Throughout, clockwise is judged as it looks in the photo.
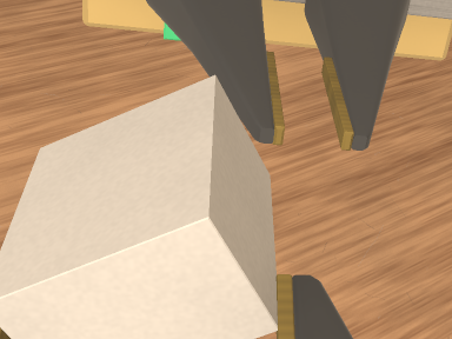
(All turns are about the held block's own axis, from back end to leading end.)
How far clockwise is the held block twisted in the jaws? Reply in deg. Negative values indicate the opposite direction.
-25.5
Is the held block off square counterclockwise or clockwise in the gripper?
Counterclockwise
